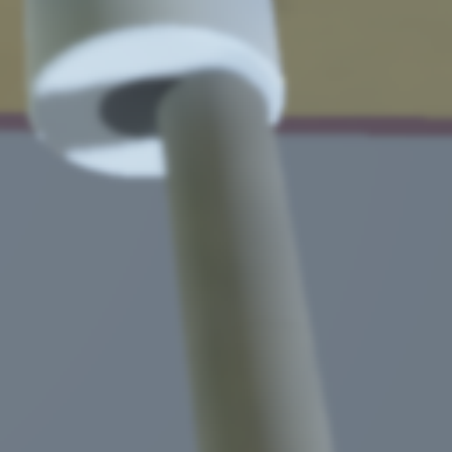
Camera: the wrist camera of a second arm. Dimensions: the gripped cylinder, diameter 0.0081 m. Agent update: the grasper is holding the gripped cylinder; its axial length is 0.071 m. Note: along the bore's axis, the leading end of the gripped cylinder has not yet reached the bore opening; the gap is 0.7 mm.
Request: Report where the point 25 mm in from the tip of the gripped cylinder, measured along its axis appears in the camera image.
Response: (250, 363)
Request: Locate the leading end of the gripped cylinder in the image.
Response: (212, 105)
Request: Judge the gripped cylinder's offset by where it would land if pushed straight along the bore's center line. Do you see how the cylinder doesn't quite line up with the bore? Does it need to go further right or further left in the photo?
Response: It needs to go further left.
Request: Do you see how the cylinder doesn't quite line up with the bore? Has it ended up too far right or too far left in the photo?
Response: It's ended up too far right.
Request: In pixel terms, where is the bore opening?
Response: (153, 108)
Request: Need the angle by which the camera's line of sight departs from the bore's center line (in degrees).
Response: 53.6°
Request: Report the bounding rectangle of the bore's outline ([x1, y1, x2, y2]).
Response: [97, 75, 211, 140]
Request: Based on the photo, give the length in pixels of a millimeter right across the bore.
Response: 13.5
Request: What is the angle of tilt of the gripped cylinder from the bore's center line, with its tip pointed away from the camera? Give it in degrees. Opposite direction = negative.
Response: 10.4
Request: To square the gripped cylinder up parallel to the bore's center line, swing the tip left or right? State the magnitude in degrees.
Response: right, 1.4°
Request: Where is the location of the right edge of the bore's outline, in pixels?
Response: (211, 103)
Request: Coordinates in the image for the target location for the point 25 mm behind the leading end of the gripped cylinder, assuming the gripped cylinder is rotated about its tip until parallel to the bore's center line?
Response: (244, 402)
